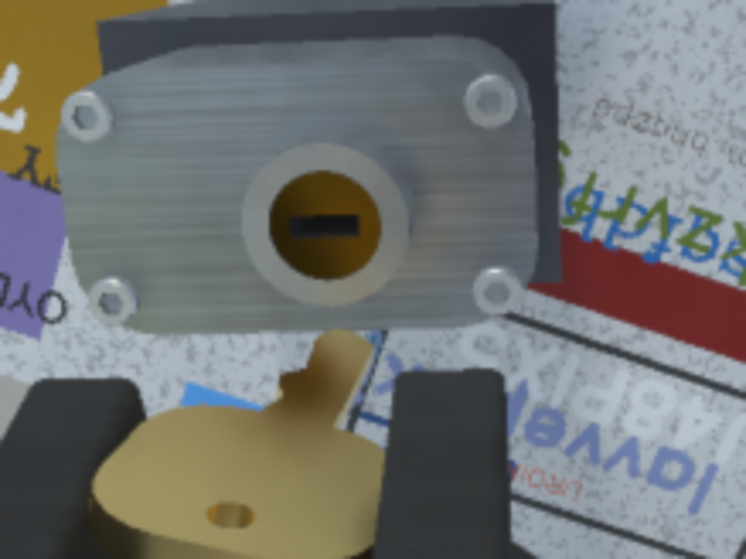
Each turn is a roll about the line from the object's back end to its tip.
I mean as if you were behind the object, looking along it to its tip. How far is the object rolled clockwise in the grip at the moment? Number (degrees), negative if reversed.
13
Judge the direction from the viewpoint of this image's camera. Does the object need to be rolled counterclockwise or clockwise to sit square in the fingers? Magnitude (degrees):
counterclockwise, 13°
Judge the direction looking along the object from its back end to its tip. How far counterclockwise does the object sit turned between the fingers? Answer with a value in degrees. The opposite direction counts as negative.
-13
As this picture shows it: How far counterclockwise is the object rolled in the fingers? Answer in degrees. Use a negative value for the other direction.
-13
